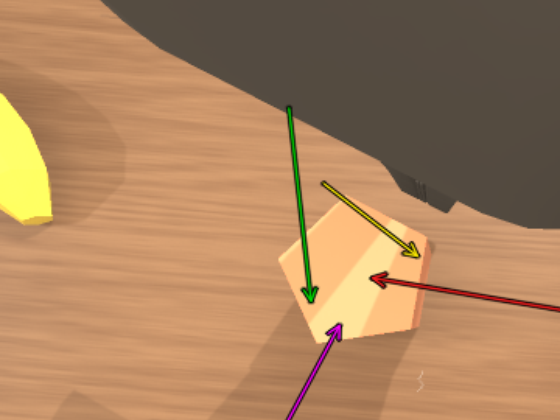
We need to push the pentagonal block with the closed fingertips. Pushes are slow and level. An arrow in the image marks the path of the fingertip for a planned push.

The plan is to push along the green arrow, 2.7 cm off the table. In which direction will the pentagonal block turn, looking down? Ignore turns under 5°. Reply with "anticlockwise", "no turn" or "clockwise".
anticlockwise
